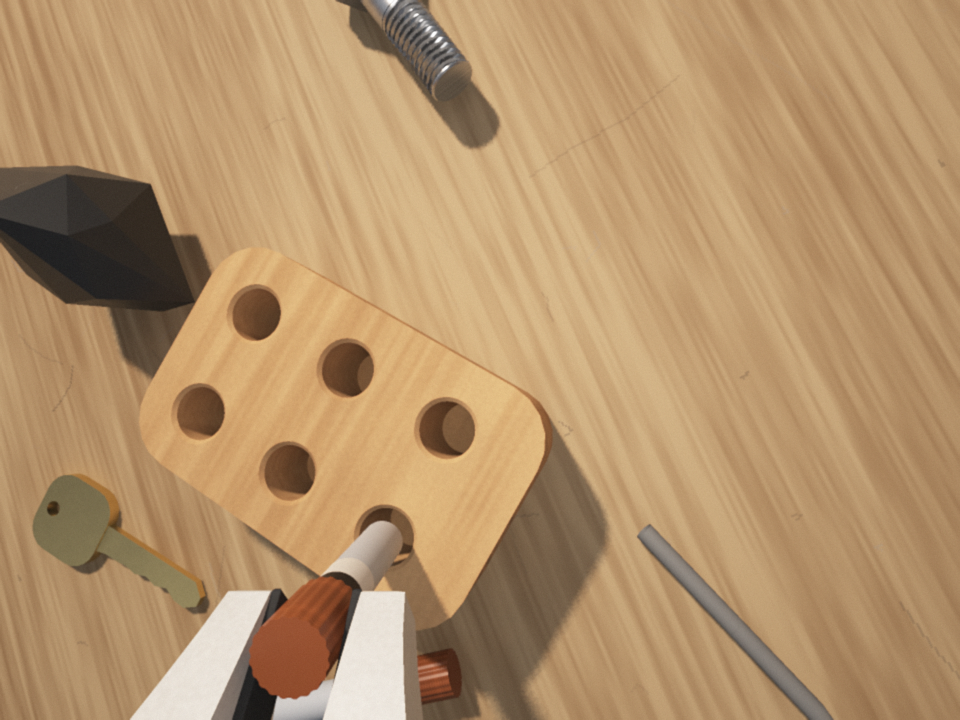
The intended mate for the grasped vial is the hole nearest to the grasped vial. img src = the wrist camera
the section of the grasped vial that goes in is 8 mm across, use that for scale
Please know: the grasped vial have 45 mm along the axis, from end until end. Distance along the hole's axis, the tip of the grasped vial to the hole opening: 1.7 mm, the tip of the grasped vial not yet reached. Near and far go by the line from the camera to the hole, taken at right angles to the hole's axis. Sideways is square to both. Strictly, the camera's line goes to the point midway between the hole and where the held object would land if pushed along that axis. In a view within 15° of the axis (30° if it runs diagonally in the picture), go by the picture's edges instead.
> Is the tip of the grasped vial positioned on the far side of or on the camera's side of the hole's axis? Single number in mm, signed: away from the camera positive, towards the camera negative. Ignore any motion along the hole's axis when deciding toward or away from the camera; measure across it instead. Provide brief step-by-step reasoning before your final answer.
Tip at (383, 539), hole at (384, 538)
Gap along the axis ≈ 1.7 mm
Pushed straight in, it lands at (386, 538)
Its miss has a component of 1.7 px towards the camera
Scale that way ≈ 4.79 px/mm
Offset = 1.7 / 4.79 = 0.4 mm
=> -0.4

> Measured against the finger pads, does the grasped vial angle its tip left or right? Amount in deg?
0°

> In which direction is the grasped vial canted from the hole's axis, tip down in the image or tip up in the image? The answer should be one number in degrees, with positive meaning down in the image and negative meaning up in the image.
-8

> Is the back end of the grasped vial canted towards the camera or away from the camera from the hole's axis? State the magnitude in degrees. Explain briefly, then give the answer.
Tip at (383, 539)
30 mm back along its center line: (332, 603)
If it were straight, that would be at (312, 582)
The difference has a component of 7.2 px towards the camera
At about 6.47 px/mm, that's 7.2 / 6.47 = 1.1 mm
Its back end leans asin(1.1 / 30) = 2° that way, so its tip points away from the camera
=> Towards, 2°

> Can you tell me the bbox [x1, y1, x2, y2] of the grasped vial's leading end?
[366, 521, 401, 557]
